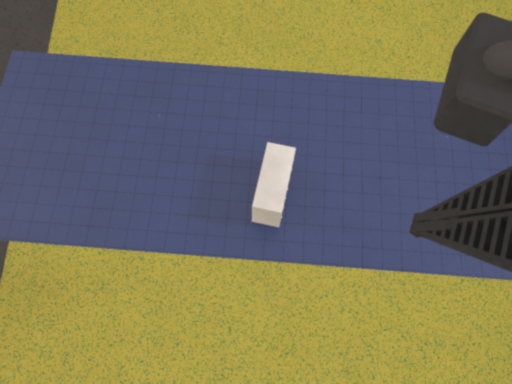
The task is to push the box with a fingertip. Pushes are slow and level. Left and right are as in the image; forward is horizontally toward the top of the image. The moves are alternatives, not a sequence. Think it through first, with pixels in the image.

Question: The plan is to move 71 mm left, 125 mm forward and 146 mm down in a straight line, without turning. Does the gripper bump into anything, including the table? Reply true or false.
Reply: Path of the gripper's tip: [415, 225] to [285, 154]
Height above the table: 160 mm to 14 mm
After 178 mm, a finger hits the box at [292, 164].
Answer: true

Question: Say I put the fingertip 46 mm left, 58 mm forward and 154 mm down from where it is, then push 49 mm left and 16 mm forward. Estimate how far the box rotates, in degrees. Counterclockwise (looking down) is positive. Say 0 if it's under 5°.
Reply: Center of mass: [273, 185]
Path: [312, 220] to [262, 204]
Looking along the push, its line passes 17 mm left of the center of mass.
Pushing on the left turns it clockwise.
Answer: -32
